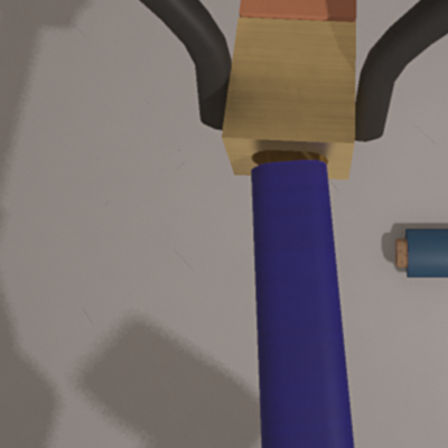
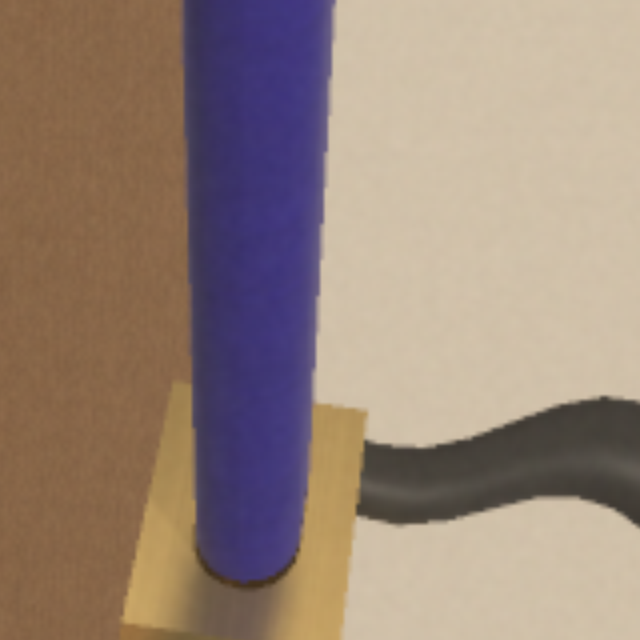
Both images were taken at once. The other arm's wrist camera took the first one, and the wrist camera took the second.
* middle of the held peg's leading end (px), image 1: (289, 169)
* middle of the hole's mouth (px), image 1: (289, 160)
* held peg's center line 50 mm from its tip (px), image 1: (306, 430)
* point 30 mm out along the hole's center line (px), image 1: (279, 302)
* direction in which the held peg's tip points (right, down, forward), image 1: [-0.09, -0.91, 0.40]
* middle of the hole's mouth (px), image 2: (251, 510)
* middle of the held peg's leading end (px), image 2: (253, 497)
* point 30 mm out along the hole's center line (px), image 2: (279, 314)
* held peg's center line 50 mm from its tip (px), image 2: (258, 201)
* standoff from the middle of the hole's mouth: 2.1 mm
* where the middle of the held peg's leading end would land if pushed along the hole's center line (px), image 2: (251, 510)
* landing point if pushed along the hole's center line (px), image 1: (289, 160)

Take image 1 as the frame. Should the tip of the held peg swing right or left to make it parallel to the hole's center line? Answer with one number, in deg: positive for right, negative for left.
8

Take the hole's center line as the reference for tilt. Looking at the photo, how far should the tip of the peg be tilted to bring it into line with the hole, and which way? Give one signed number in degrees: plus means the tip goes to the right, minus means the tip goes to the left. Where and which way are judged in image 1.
8°

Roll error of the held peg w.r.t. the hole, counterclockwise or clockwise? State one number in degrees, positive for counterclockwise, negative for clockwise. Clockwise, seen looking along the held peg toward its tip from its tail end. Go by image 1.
0

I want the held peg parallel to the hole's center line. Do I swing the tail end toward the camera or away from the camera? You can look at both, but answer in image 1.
toward

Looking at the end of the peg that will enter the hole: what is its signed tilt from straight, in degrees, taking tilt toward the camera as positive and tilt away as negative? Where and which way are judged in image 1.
3°

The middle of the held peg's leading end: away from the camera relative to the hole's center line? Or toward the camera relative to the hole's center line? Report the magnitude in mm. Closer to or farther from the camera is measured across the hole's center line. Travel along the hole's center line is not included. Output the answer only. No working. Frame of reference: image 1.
0.0 mm
